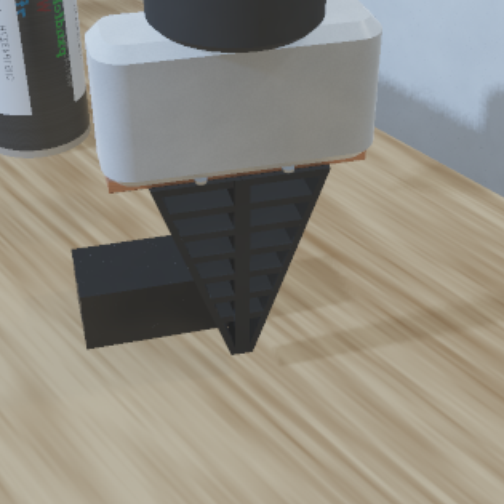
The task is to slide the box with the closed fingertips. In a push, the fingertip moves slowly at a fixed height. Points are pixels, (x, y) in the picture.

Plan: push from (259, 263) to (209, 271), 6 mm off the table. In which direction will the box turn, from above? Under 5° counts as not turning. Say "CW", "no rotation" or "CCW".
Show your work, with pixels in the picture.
In the picture, it goes mostly left.
The center of mass is at (158, 286). Projected to the push's height, it's at (159, 301).
The push's line passes above the center of mass.
Pushing left, above the center of mass, turns it counterclockwise.
Answer: CCW
